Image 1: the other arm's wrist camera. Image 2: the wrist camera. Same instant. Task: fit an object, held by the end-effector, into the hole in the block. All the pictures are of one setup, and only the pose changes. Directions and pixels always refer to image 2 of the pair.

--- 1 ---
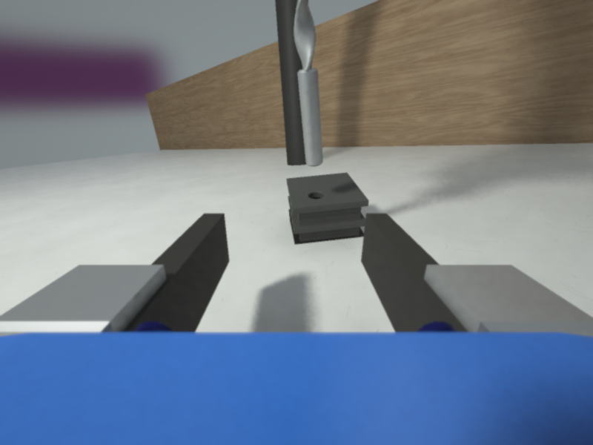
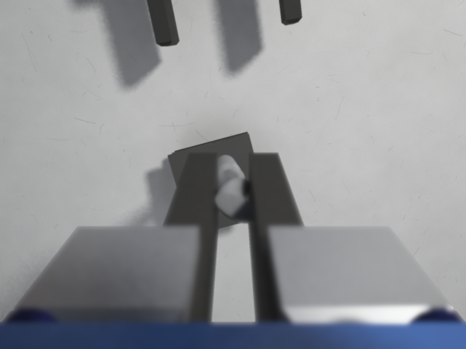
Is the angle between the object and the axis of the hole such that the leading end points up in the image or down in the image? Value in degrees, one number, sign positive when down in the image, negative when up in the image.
2
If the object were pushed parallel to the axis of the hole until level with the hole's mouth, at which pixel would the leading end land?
(226, 160)

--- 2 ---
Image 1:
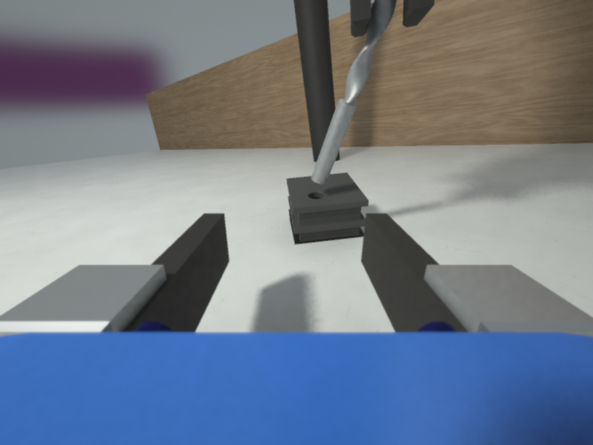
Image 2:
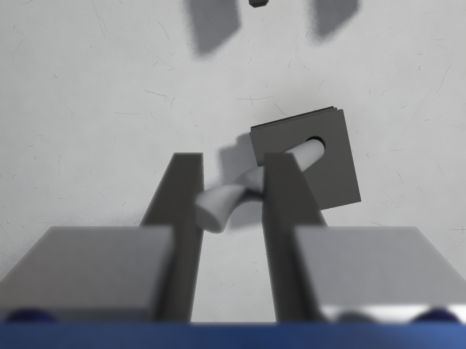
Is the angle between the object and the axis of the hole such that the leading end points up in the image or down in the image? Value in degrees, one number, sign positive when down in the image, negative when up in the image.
1
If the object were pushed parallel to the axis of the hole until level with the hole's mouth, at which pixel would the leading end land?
(311, 146)

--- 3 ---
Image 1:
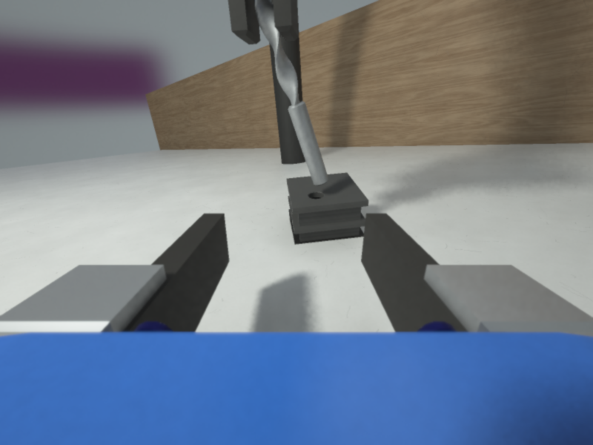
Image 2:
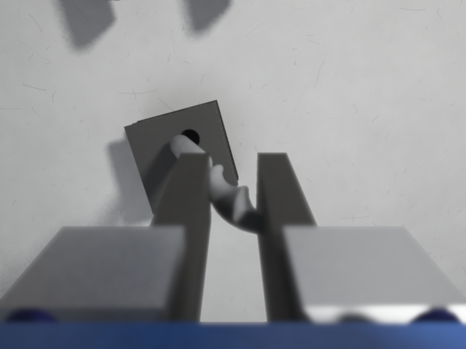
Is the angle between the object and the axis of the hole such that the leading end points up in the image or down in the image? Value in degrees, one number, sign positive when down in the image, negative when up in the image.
0
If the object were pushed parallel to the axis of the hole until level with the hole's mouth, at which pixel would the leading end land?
(182, 142)

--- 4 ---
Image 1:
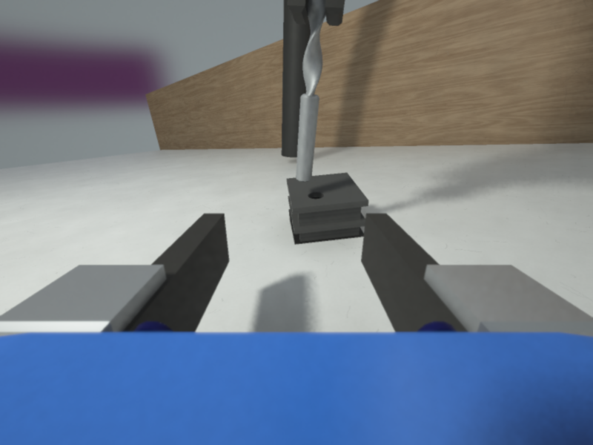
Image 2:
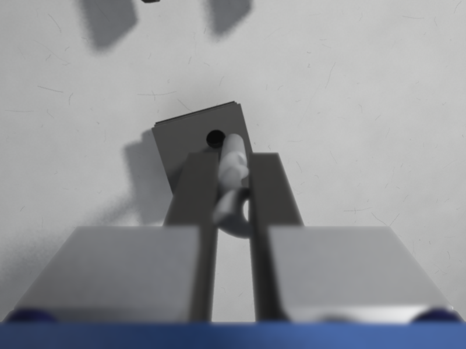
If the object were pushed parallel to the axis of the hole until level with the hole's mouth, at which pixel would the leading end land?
(230, 140)
